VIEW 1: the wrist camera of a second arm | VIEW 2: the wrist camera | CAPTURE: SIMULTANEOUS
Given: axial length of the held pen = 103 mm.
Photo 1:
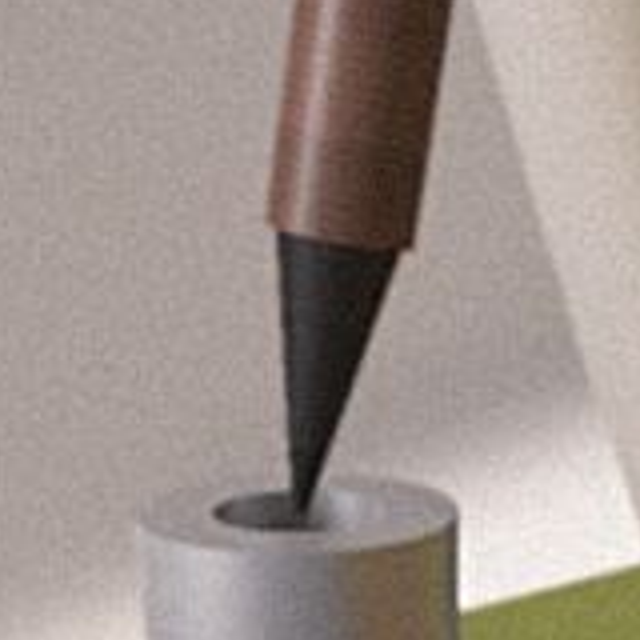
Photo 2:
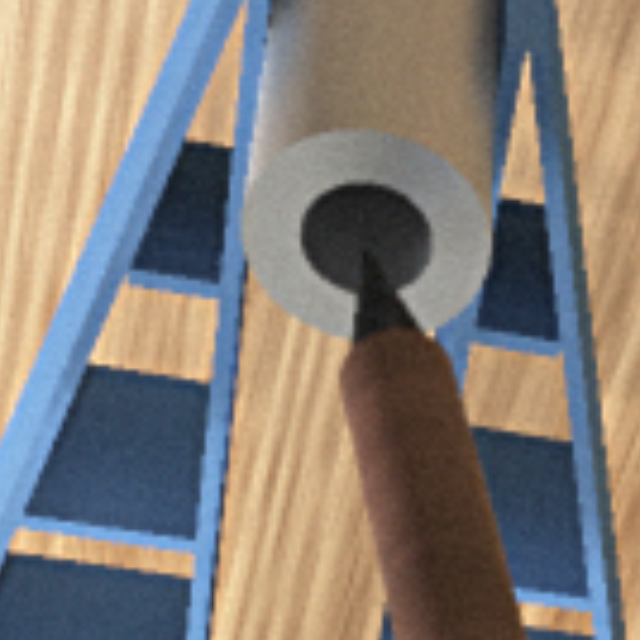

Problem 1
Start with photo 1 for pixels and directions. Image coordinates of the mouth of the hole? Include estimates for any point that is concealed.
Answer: (298, 510)

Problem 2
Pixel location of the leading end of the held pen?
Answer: (299, 513)

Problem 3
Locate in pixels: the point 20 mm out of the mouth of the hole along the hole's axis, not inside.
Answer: (281, 124)

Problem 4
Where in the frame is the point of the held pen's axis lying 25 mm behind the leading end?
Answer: (370, 24)

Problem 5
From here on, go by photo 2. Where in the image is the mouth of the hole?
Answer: (366, 240)

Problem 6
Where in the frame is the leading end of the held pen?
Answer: (367, 257)

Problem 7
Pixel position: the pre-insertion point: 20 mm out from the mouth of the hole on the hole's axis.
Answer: (351, 415)

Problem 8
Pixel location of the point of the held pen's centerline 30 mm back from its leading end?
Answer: (431, 520)

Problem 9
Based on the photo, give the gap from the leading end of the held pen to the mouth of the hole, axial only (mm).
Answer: 0.2 mm

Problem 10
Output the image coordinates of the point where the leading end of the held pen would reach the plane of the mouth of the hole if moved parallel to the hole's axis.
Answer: (367, 255)

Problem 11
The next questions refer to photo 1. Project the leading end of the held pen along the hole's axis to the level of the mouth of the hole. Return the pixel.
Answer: (299, 516)

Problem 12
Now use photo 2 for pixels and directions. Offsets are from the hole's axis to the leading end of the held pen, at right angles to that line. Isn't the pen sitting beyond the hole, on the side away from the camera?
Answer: Yes

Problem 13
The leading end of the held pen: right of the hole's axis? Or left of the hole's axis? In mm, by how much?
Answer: right, 0.1 mm

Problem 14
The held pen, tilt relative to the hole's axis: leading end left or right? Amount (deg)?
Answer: left, 10°

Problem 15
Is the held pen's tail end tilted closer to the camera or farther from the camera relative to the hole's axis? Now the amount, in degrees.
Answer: closer, 3°
